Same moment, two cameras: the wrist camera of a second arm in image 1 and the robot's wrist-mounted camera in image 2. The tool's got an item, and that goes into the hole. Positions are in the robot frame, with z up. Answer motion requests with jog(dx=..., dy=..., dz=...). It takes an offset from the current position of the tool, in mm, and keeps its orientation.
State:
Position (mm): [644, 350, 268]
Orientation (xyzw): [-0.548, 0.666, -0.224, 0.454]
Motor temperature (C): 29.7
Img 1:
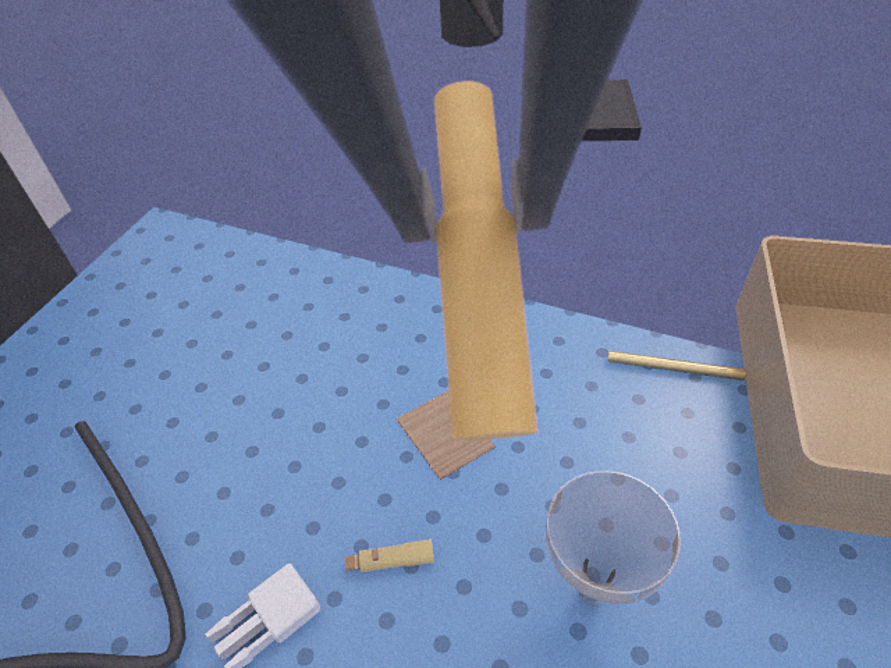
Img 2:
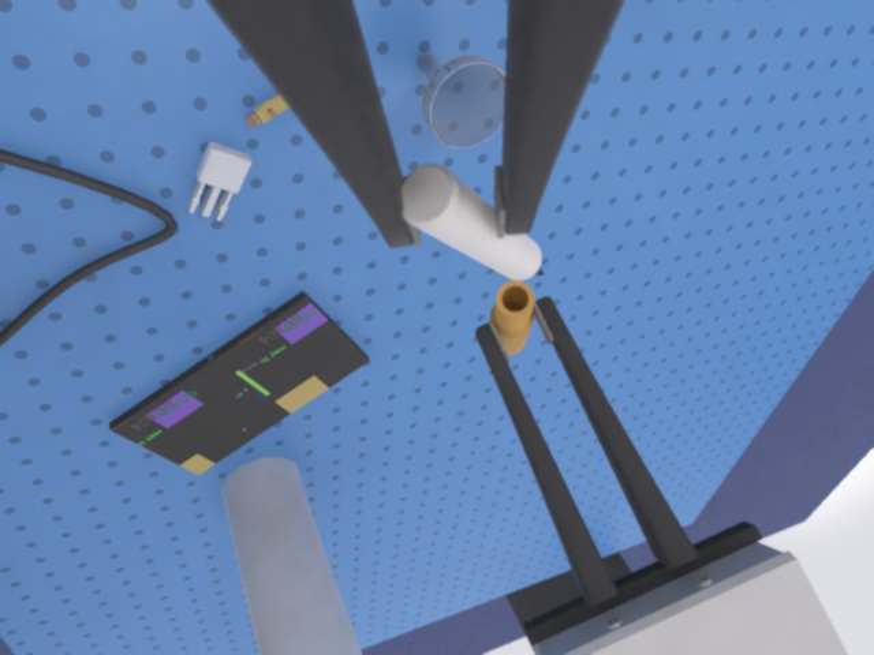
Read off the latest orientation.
[-0.548, 0.666, -0.224, 0.454]
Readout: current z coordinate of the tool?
268 mm
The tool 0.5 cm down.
jog(dx=0, dy=0, dz=-5)
